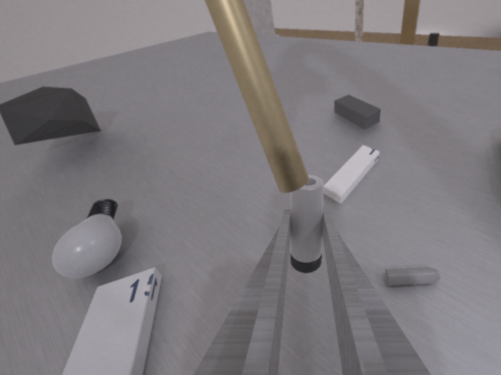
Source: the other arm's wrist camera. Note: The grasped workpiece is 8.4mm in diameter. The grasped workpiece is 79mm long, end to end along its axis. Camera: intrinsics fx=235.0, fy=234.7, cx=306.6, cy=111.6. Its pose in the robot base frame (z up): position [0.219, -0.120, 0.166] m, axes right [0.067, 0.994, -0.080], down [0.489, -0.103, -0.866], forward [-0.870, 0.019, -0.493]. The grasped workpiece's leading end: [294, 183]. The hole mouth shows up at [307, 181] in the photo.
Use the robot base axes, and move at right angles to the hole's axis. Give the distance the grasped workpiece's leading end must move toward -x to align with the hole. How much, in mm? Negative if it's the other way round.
48.7
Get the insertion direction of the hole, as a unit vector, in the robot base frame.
[0.35, -0.11, -0.93]
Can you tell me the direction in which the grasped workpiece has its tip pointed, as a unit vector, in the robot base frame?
[0.36, 0.24, -0.90]
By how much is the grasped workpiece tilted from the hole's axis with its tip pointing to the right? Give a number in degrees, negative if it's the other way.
20
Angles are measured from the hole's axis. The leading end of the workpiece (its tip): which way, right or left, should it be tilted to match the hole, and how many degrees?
Left, 20°
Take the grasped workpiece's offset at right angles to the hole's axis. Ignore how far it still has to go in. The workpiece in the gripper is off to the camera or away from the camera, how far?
To the camera, 52.3 mm.
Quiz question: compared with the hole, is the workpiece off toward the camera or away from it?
Toward it
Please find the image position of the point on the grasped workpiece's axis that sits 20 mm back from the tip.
[267, 112]
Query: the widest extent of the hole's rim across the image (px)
18 px
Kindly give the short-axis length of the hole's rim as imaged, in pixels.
8 px
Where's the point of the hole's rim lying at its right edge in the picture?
[316, 181]
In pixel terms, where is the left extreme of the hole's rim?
[298, 181]
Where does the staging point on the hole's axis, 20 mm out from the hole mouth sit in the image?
[307, 142]
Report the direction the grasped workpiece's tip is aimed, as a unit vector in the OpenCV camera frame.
[0.33, 0.93, 0.13]
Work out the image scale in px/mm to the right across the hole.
2.0
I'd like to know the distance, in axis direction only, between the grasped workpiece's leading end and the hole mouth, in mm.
23.9 mm
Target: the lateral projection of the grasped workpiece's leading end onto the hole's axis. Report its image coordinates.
[307, 134]
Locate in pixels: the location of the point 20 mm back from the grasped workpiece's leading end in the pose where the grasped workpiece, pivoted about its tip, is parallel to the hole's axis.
[294, 108]
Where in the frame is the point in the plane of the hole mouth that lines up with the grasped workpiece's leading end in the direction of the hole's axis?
[293, 264]
